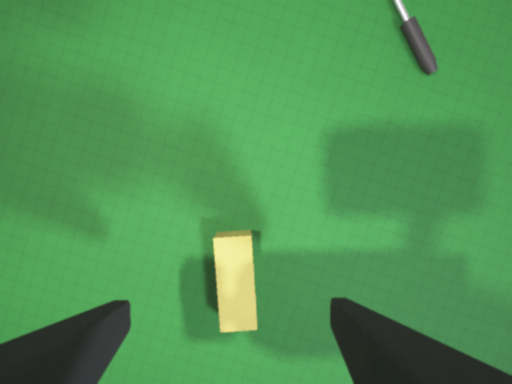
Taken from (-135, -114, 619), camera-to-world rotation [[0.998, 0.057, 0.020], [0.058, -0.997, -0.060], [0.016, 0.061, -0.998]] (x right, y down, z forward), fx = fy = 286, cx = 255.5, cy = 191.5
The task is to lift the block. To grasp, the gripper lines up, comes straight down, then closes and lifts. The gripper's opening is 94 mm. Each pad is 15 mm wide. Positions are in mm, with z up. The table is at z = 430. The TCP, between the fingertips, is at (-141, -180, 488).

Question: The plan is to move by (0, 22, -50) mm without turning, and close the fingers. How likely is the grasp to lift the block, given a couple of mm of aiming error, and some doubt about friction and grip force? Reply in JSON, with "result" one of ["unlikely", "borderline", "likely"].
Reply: {"result": "likely"}
